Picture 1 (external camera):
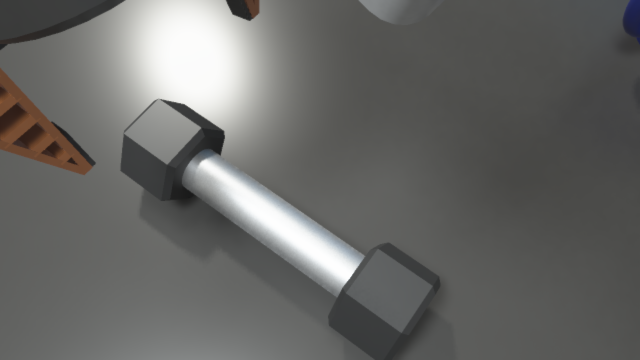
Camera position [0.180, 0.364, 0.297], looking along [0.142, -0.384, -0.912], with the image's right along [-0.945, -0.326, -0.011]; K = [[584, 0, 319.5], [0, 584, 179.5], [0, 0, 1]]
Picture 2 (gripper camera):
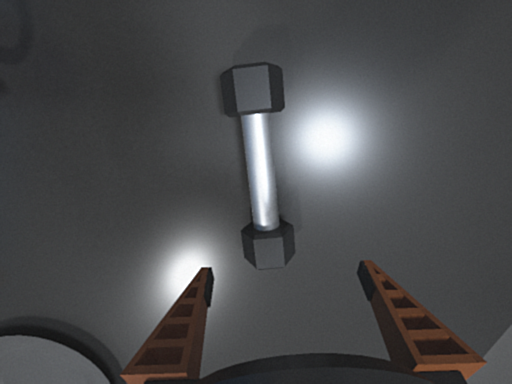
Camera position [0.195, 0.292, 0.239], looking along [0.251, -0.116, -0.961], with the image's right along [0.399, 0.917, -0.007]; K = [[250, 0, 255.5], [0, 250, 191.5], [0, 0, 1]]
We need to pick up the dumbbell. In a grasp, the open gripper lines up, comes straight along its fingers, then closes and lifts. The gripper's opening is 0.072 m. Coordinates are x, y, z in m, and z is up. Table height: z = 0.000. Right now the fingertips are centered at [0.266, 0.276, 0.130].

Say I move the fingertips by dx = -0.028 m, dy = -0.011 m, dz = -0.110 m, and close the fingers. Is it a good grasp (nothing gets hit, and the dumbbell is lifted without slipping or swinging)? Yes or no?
Yes

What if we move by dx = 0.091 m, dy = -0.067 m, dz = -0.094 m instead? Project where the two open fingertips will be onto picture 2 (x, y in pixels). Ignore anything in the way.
[209, 314] and [282, 311]

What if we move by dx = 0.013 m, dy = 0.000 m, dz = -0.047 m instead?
[233, 247] and [337, 243]
